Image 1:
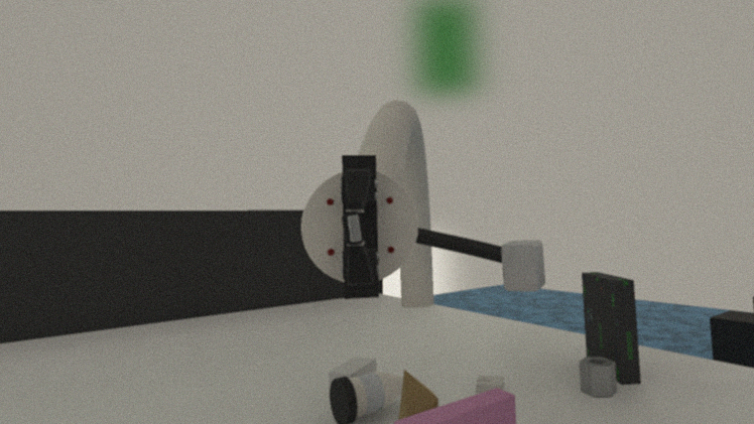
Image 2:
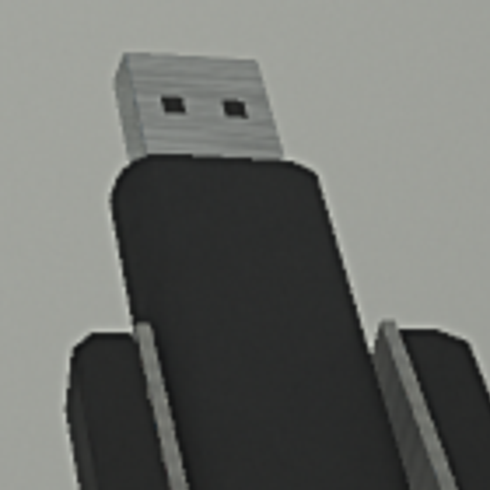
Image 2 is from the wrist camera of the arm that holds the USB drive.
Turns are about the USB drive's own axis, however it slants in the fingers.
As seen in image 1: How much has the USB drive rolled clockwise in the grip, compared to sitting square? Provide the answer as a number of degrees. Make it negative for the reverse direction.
-7
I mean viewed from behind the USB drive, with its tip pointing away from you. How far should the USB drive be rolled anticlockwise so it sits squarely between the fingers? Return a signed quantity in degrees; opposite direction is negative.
7
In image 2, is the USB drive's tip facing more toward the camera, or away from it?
away
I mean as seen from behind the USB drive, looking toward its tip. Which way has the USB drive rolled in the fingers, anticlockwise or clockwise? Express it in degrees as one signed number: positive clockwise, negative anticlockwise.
7
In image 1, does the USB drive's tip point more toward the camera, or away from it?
toward
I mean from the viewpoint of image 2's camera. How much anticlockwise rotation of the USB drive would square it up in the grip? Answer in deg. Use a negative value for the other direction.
7
